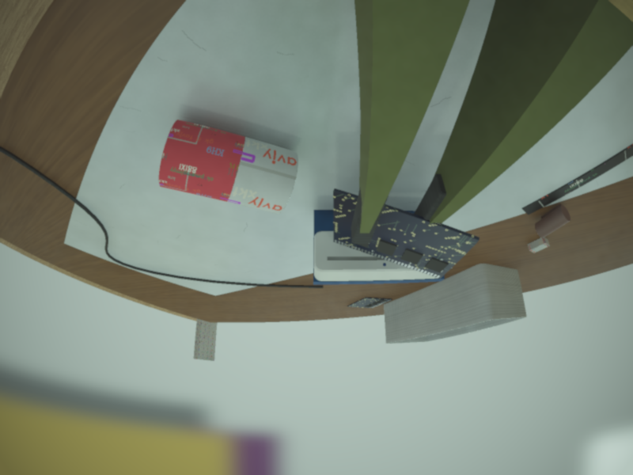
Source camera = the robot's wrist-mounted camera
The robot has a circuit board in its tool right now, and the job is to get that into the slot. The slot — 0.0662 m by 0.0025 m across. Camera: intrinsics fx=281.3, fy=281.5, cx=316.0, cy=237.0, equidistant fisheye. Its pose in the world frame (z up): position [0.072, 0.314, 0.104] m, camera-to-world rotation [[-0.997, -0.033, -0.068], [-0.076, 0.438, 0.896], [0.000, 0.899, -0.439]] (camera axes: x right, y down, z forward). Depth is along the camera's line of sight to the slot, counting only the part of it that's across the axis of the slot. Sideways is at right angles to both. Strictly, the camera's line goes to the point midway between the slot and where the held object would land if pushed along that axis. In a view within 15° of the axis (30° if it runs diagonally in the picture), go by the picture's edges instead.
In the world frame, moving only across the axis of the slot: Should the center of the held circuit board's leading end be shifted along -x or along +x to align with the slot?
+x
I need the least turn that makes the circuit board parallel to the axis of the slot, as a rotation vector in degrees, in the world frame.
[0, 0, -3]
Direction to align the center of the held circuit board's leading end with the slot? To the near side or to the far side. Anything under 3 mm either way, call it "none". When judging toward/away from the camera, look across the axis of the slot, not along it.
none
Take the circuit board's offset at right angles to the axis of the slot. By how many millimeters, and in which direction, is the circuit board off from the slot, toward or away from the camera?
1.4 mm toward the camera
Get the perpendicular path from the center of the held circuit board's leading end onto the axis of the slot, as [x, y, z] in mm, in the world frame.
[1.1, 0.1, -2.5]
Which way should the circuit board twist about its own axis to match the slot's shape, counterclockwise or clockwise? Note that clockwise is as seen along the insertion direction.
counterclockwise
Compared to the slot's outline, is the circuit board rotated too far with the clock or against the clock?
with
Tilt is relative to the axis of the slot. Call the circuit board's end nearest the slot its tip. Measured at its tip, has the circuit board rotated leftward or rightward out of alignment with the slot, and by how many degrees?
Rightward, 3°
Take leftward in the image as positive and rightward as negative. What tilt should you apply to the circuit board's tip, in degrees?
3°
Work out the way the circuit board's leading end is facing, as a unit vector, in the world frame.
[-0.13, 0.99, 0.00]
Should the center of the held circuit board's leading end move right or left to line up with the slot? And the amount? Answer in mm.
left, 2.3 mm
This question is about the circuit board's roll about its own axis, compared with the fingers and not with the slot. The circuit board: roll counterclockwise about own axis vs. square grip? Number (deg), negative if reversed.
-22
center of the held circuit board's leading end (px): [387, 259]
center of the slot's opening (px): [383, 258]
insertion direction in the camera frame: [0.00, 0.44, 0.90]
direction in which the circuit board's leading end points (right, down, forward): [0.06, 0.44, 0.90]
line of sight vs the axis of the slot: 26°
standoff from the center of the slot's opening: 4.2 mm
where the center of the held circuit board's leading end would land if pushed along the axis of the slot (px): [386, 262]
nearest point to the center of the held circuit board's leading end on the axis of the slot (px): [385, 255]
